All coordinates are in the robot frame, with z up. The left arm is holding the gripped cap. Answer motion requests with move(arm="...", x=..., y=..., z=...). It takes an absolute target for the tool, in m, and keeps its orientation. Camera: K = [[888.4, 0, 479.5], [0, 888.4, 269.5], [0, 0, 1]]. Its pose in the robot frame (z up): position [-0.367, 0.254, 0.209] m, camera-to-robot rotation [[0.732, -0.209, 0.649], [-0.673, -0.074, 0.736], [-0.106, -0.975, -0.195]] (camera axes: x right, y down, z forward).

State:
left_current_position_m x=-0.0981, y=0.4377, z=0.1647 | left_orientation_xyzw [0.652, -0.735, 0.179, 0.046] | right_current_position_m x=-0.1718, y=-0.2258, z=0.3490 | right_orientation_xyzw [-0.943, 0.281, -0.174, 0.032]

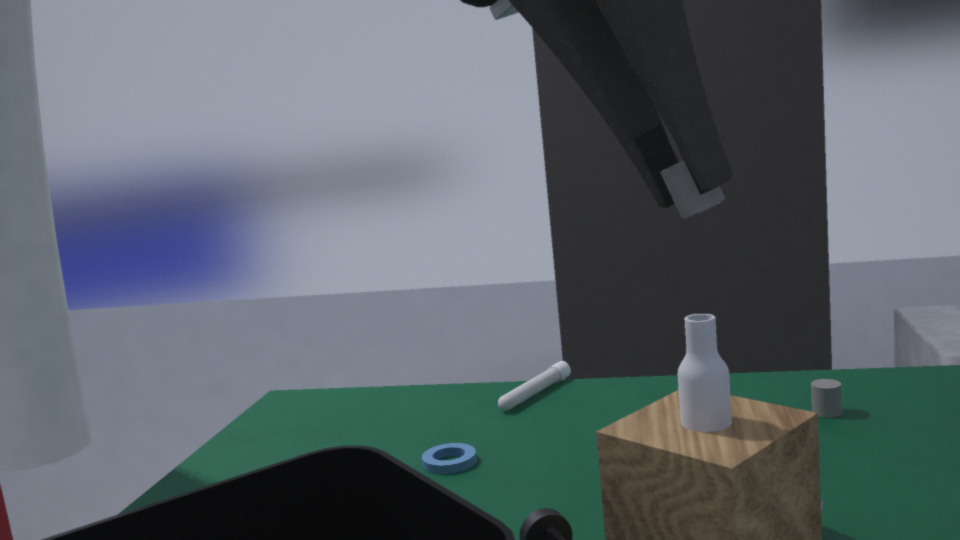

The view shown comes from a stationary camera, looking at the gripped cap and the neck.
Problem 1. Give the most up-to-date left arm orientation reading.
[0.652, -0.735, 0.179, 0.046]
